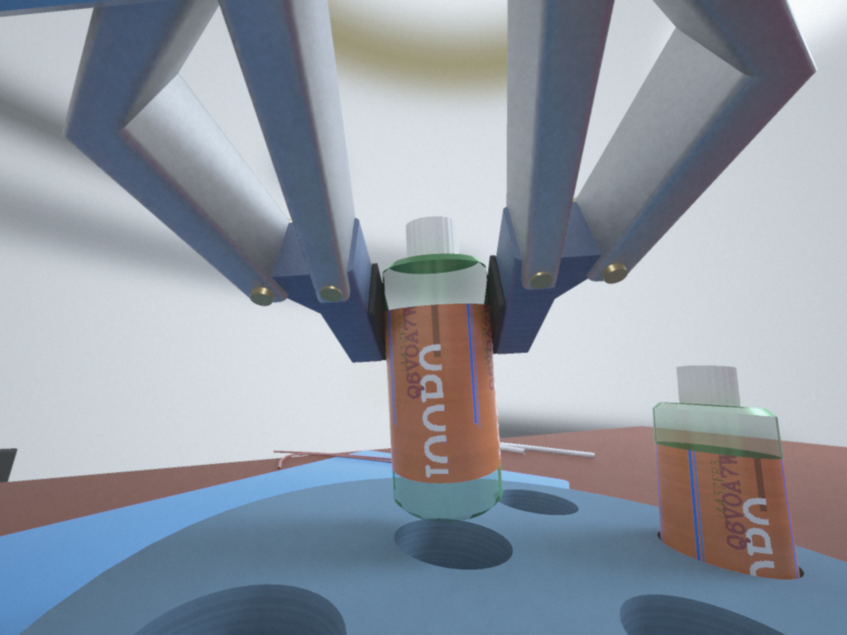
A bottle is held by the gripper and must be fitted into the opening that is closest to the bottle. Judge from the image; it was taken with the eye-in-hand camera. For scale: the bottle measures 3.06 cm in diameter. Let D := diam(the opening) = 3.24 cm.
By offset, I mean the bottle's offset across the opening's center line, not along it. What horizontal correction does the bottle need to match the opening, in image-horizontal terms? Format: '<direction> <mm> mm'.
right 1.9 mm
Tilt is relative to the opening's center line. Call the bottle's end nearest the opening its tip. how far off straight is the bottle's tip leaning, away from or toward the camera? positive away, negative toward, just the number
+9°
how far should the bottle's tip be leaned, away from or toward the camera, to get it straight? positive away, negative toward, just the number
-9°
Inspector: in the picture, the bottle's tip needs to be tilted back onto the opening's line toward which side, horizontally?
Left
